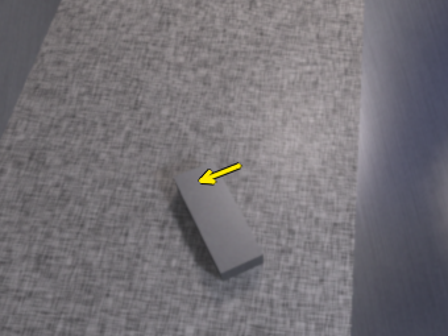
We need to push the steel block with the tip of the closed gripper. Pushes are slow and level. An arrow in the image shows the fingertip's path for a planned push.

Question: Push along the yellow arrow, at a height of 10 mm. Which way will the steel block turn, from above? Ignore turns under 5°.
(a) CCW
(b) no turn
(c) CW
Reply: a
